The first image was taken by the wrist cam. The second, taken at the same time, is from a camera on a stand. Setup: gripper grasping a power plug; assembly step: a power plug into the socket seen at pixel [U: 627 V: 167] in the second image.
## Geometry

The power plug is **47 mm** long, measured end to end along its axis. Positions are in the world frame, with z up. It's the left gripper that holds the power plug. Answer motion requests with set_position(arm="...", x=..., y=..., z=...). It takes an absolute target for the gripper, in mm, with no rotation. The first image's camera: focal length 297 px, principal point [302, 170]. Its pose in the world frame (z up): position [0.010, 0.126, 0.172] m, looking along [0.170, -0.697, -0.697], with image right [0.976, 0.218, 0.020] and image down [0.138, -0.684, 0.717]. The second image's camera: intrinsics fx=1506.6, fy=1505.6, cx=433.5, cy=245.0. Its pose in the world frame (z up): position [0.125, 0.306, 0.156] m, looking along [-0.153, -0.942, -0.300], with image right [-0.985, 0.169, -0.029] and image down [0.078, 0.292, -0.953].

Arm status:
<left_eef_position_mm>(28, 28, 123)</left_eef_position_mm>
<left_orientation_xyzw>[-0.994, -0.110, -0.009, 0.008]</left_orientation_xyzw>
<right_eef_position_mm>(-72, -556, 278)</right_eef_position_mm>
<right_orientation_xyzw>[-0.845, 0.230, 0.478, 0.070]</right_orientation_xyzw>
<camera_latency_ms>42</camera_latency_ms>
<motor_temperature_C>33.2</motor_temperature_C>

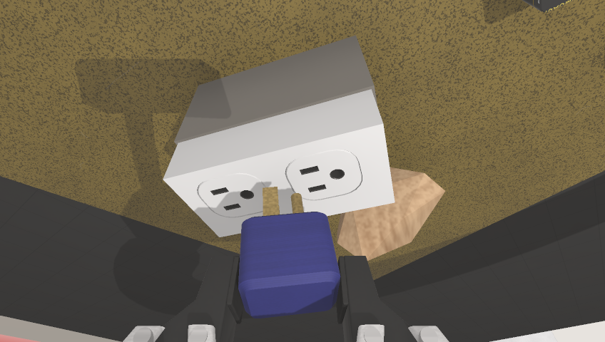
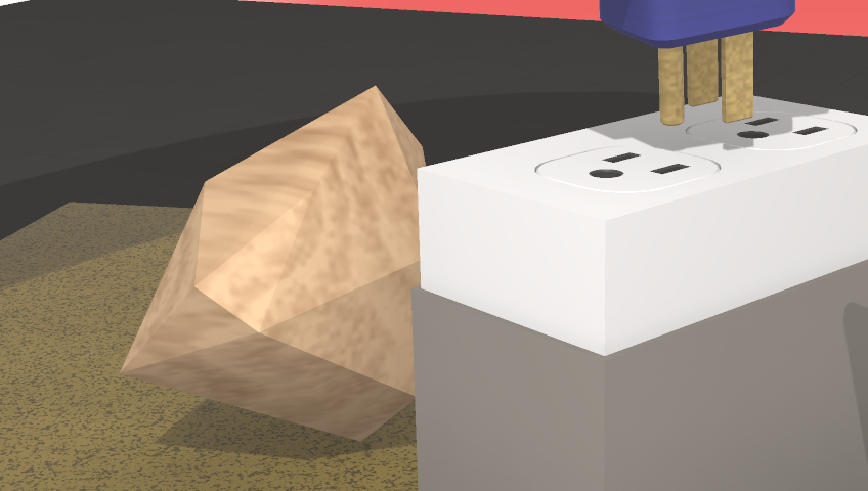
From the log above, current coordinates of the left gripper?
(28, 28, 123)
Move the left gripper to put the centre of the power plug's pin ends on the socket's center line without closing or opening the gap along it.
set_position(arm="left", x=45, y=37, z=123)
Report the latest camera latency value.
42 ms
